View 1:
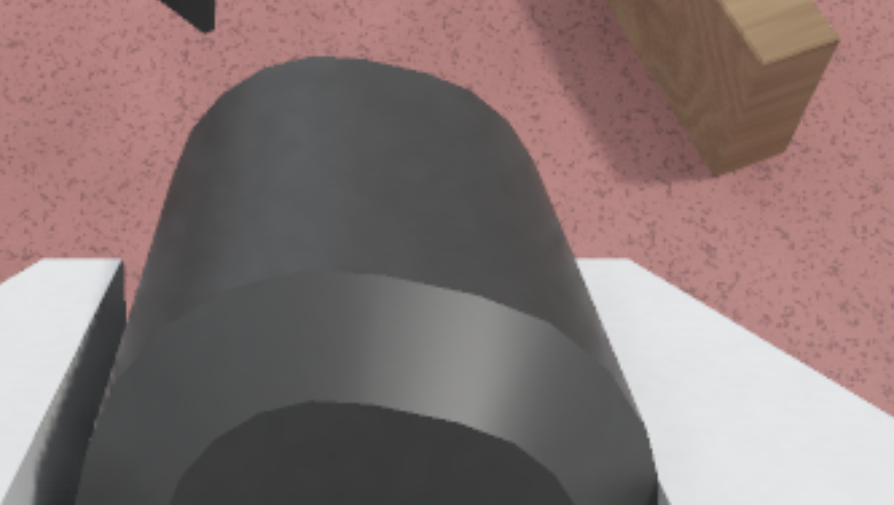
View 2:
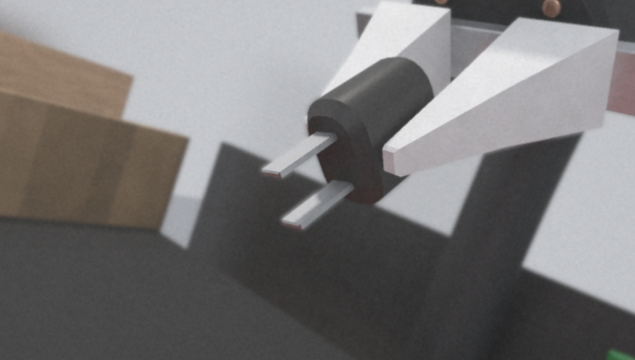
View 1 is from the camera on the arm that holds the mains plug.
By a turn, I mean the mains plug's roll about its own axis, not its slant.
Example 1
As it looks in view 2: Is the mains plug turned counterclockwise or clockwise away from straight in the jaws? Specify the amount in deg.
13° counterclockwise
